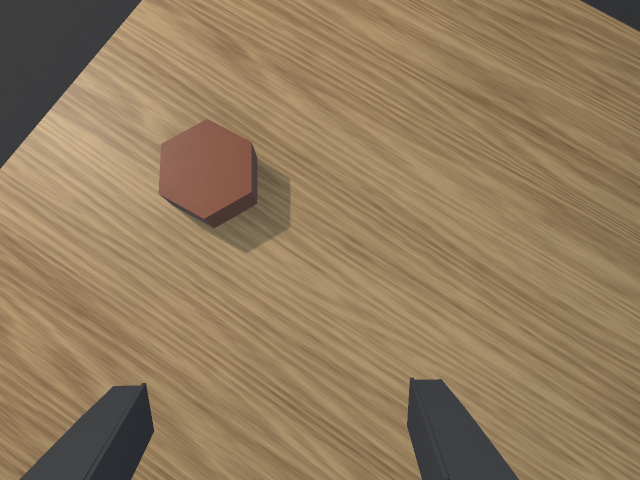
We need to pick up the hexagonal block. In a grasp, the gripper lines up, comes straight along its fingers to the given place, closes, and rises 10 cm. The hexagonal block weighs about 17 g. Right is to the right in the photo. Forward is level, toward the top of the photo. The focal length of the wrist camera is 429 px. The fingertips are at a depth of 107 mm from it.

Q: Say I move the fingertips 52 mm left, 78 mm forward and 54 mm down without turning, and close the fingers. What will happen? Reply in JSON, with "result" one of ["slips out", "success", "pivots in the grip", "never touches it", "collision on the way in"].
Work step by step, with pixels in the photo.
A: Open fingertips: (88, 180) and (245, 177)
Their height above the table: 12 mm
Way in: a finger hits the hexagonal block at (244, 195).
Answer: {"result": "collision on the way in"}

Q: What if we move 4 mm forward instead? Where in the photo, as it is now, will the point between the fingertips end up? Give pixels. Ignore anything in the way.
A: (280, 386)

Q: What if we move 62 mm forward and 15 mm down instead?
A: (287, 185)
